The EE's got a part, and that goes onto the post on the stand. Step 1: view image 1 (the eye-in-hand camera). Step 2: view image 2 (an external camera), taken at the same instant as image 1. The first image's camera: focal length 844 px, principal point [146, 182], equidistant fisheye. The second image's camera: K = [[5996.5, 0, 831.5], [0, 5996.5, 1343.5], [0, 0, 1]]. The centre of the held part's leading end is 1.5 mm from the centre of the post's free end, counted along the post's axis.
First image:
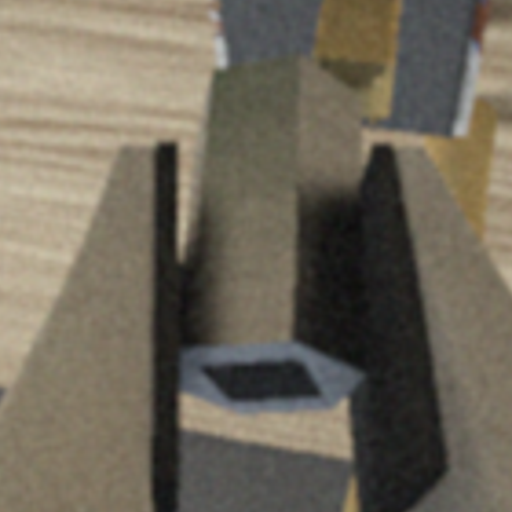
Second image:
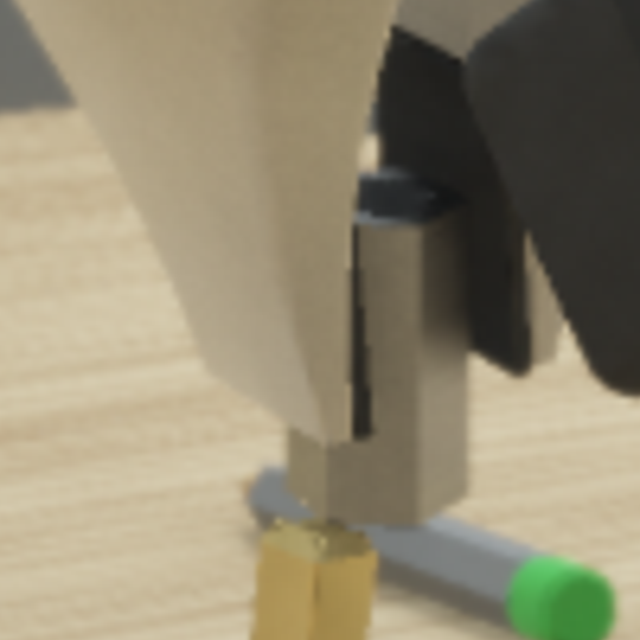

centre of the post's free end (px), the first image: [349, 101]
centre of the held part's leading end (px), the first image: [277, 107]
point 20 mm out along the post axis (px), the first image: [308, 330]
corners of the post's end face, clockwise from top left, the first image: [316, 75], [383, 82], [380, 125], [317, 118]
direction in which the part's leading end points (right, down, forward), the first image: [0.13, -0.82, 0.57]
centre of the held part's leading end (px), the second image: [377, 497]
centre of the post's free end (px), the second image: [320, 526]
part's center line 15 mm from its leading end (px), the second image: [376, 302]
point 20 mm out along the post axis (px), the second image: [347, 257]
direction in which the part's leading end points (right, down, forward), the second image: [-0.03, 0.86, 0.50]
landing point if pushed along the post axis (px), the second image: [375, 517]
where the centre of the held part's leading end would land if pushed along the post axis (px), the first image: [281, 93]
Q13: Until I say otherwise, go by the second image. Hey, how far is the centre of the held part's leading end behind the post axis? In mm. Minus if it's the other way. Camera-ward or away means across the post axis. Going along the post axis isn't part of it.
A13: +4
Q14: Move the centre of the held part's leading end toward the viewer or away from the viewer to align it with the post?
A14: toward
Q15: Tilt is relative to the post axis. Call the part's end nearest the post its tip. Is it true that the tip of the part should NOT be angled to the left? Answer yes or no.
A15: no
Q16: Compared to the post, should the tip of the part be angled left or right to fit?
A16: Left.
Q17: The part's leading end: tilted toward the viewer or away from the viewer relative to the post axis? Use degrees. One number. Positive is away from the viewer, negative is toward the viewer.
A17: +6
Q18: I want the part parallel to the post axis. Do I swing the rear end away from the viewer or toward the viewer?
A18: away
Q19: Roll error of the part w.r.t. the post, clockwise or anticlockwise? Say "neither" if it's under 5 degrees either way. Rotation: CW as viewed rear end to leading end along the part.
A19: anticlockwise
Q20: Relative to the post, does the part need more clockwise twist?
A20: Yes.
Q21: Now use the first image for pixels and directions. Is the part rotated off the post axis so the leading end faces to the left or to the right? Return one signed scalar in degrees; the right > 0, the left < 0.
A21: -8
